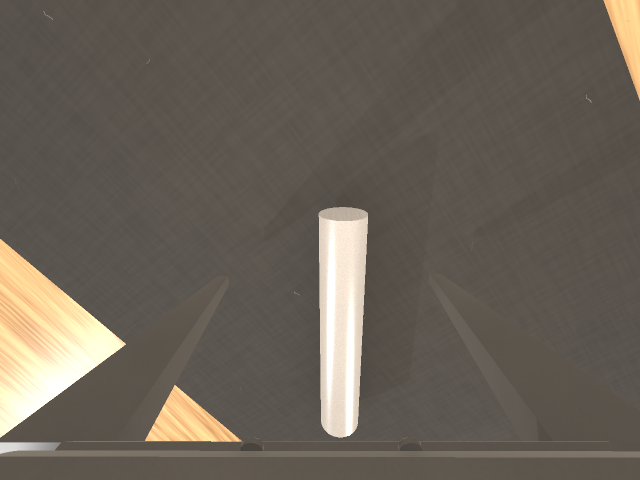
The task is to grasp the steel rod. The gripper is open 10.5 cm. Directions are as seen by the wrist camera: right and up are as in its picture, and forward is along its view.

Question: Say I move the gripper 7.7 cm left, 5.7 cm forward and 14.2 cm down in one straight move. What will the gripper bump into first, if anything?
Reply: The steel rod

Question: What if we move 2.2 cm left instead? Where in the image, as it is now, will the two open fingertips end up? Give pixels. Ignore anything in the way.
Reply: [187, 279] and [386, 277]

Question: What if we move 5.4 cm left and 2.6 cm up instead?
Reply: [126, 230] and [325, 227]
